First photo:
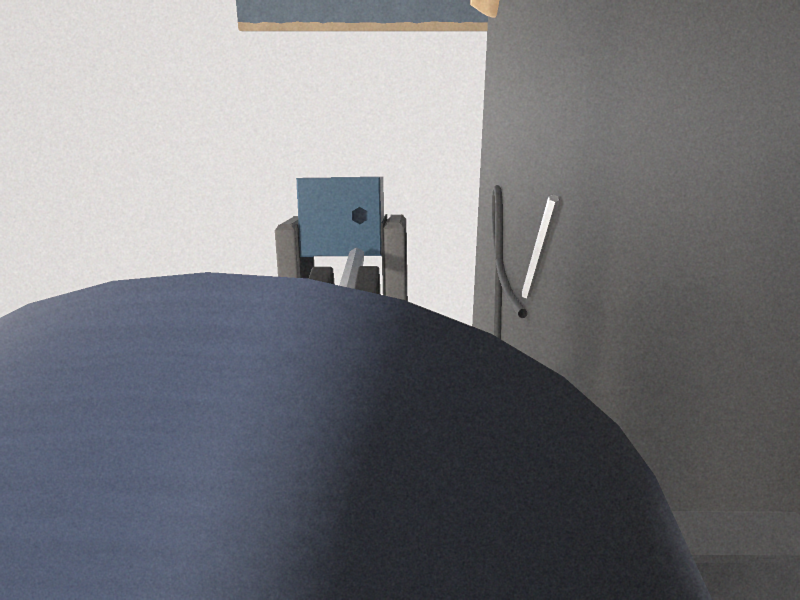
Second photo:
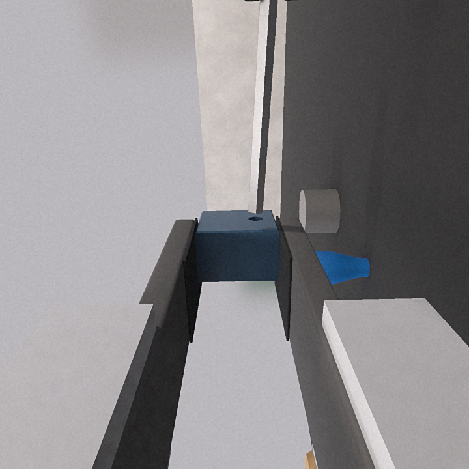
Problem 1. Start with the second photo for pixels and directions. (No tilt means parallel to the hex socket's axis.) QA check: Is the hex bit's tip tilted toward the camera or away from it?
The tip is tilted 3° away from the camera.
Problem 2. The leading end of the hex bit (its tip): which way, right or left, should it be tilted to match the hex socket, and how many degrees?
Right, 4°
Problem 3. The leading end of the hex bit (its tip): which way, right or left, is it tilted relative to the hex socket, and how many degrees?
Left, 4°
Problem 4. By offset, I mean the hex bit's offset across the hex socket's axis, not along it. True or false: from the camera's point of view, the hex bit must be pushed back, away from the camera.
True
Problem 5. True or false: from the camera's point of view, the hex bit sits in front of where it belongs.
True
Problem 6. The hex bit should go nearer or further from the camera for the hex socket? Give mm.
Further, 10.8 mm.
